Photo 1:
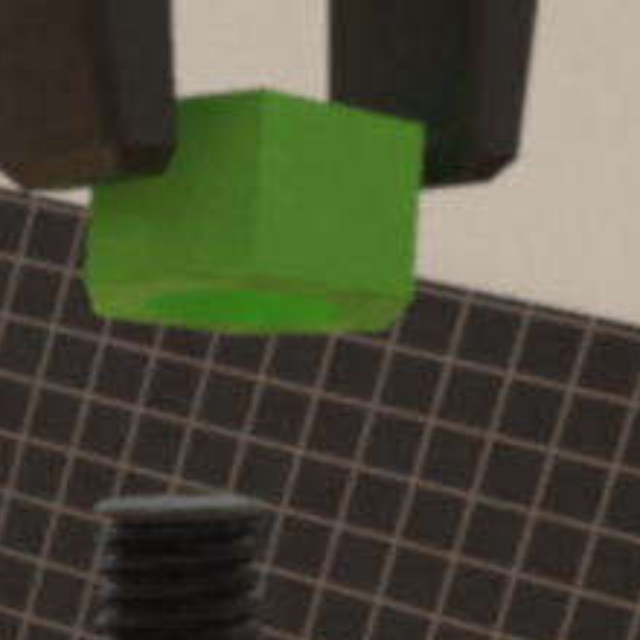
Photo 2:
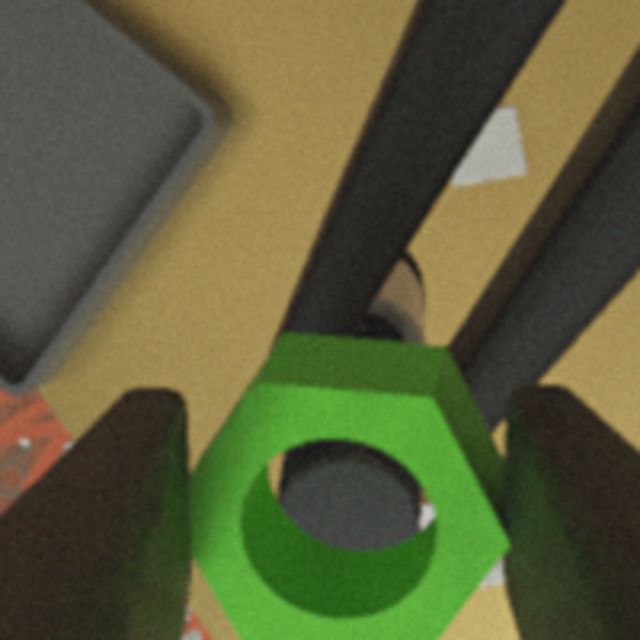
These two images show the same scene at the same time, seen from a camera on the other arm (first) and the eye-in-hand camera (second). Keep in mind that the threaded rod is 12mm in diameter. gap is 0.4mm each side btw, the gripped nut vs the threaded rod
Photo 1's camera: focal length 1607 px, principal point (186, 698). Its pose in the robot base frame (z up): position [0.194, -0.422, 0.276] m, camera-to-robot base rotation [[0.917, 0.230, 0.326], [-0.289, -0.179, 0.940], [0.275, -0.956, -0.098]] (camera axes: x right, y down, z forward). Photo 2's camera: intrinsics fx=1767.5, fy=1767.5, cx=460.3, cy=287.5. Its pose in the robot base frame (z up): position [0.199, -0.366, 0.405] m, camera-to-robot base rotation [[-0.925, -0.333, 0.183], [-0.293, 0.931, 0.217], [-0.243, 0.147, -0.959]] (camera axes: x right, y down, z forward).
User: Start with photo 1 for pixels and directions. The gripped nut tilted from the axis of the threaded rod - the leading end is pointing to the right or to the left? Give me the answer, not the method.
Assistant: Left
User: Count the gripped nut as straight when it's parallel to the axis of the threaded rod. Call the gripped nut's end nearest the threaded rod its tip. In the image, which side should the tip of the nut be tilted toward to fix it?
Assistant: Right
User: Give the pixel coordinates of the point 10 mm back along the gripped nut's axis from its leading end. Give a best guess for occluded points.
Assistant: (254, 144)
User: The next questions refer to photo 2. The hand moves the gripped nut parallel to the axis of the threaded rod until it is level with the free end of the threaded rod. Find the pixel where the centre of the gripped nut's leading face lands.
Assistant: (361, 413)
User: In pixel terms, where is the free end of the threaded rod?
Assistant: (346, 528)
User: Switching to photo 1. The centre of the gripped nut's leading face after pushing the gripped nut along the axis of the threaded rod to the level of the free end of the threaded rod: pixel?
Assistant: (245, 510)
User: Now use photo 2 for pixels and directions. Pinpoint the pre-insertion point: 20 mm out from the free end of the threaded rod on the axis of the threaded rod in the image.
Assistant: (340, 638)
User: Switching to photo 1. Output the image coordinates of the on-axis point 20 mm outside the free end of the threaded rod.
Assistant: (177, 198)
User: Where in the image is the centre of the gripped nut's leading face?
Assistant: (245, 309)
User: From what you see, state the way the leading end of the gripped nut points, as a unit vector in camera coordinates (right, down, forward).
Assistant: [-0.05, 1.00, 0.08]
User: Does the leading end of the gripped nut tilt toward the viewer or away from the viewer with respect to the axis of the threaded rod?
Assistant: Toward
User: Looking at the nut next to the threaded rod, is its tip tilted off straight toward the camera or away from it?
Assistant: Its tip is tilted off toward the camera.
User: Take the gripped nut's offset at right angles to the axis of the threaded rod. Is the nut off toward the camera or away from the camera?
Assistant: toward the camera
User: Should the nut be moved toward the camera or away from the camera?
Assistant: away from the camera
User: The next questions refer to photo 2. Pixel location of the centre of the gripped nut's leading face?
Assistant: (358, 467)
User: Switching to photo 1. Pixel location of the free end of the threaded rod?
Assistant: (179, 501)
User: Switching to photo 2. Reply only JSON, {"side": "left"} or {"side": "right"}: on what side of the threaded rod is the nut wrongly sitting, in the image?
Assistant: {"side": "right"}
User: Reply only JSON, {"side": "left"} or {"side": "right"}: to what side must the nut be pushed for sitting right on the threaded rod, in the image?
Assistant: {"side": "left"}
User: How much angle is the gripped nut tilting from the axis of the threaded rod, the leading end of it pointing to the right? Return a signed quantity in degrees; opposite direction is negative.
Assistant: 6
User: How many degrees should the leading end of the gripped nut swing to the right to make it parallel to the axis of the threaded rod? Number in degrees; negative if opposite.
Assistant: -6
